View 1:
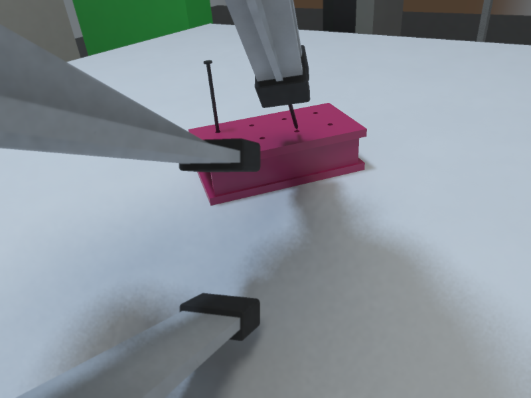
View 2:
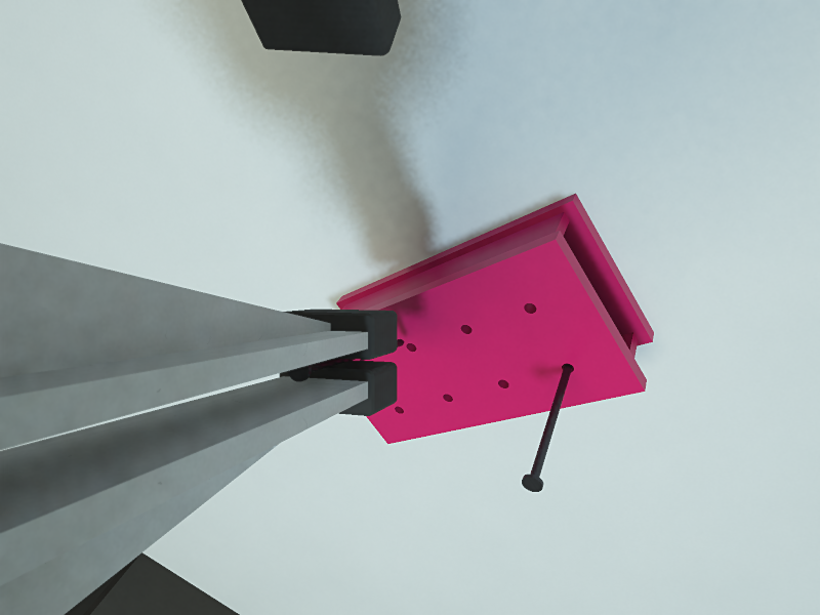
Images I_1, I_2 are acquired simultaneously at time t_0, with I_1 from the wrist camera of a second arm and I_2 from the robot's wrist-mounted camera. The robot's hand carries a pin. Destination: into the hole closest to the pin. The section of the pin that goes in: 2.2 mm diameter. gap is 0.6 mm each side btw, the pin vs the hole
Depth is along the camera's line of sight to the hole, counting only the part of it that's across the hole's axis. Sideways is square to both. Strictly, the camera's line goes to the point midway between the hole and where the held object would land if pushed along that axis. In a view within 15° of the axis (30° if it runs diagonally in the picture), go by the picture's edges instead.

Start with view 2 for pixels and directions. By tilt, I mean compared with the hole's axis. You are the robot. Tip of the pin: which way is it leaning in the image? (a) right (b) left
a
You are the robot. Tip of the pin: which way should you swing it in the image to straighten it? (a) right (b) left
b
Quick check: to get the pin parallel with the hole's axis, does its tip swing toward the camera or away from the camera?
toward
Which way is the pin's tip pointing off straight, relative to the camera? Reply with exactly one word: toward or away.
away
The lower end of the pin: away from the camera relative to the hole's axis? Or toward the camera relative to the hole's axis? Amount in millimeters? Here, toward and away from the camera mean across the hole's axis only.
toward, 3.2 mm
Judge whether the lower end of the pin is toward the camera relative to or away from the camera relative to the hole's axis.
toward
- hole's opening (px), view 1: [296, 131]
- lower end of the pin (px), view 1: [297, 129]
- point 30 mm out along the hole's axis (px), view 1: [295, 79]
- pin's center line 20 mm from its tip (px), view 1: [291, 108]
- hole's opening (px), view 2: [411, 347]
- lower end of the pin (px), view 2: [403, 341]
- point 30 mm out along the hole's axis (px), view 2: [369, 414]
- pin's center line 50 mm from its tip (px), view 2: [328, 362]
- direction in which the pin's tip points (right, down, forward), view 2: [0.34, -0.03, 0.94]
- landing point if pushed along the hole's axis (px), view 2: [407, 336]
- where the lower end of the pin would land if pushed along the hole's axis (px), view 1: [297, 134]
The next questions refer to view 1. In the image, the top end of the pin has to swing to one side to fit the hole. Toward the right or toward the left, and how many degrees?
Toward the right, 8.0°
